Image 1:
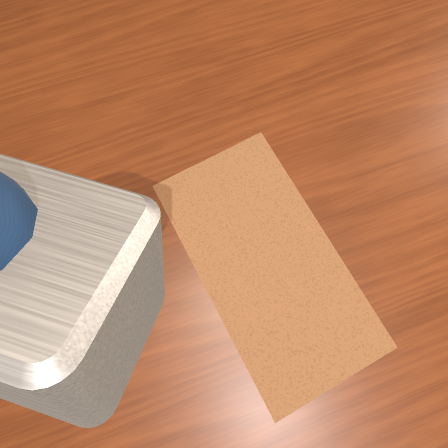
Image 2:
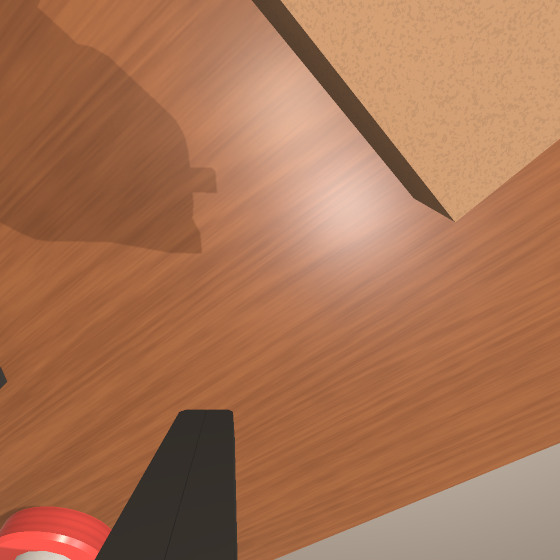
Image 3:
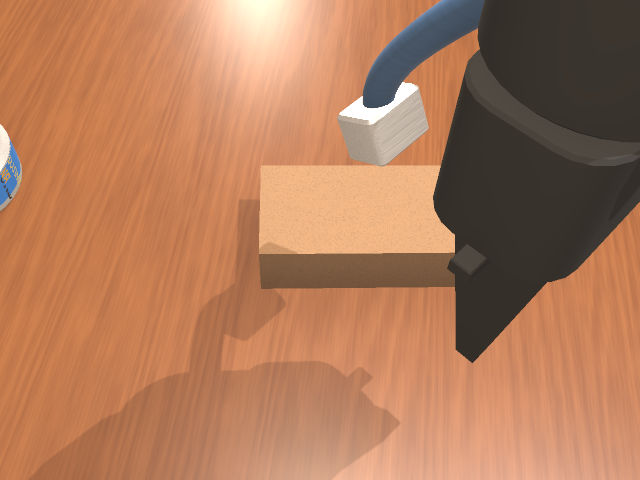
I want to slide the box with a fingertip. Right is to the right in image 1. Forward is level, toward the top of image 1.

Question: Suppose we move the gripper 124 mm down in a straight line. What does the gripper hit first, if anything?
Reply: The table
